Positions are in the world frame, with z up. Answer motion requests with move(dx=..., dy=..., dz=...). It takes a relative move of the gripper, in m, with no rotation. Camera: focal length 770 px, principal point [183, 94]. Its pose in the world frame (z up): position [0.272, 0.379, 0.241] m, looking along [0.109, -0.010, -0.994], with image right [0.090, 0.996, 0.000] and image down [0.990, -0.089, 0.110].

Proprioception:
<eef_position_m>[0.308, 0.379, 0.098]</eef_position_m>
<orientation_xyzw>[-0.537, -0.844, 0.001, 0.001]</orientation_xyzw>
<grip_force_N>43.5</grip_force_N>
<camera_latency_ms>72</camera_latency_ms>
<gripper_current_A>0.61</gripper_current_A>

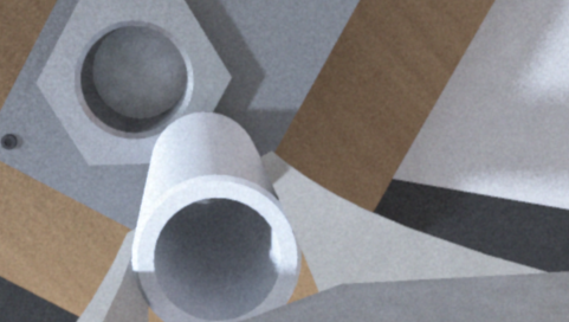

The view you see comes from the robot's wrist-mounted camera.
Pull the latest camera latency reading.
72 ms

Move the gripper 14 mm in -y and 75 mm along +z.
move(dx=0.000, dy=-0.014, dz=0.075)
